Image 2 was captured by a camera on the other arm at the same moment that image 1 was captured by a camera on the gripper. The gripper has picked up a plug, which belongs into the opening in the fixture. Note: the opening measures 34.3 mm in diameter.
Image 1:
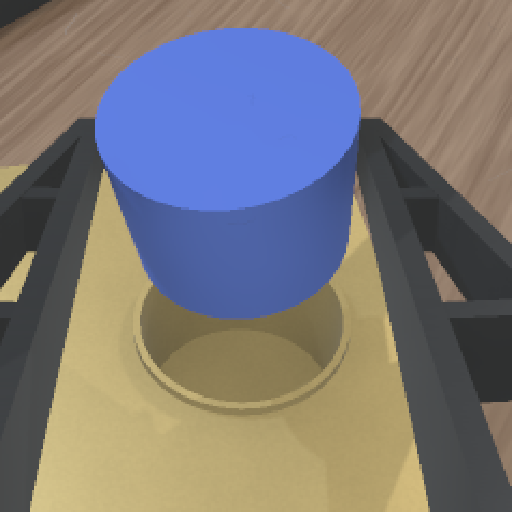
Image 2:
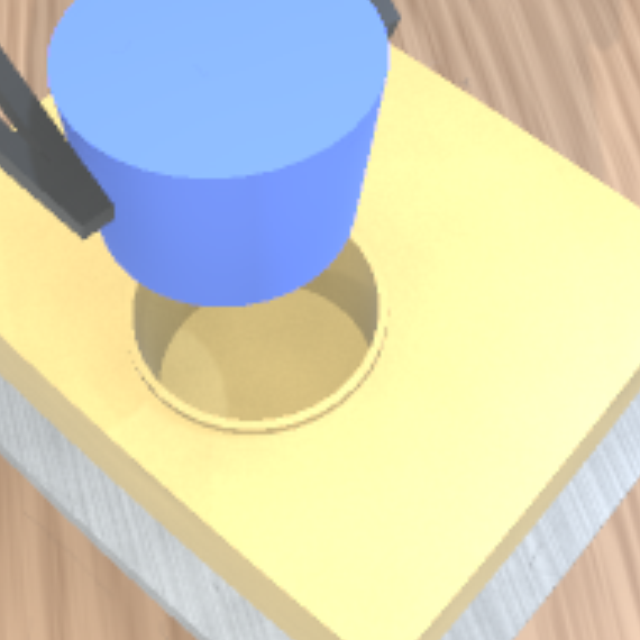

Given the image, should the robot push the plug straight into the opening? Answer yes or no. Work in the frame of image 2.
No. Tilt the plug's back end 3.7° left and 4.9° closer to the camera, pivoting on its leading end. Shift the plug 1 mm right and 2 mm closer to the camera. Then guide it straight in.
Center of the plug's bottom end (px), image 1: (243, 234)
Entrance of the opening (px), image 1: (241, 318)
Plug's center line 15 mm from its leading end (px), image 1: (233, 163)
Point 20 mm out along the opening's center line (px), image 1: (242, 237)
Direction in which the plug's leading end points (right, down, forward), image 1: [0.10, 0.78, 0.62]
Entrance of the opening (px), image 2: (254, 305)
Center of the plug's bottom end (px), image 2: (226, 197)
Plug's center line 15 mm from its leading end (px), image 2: (221, 112)
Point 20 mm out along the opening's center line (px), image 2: (243, 229)
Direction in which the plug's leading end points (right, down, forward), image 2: [-0.04, 0.57, 0.82]
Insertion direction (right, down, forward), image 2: [0.01, 0.49, 0.87]
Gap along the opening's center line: 24 mm
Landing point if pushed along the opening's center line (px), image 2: (242, 291)
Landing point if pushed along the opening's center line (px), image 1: (242, 331)
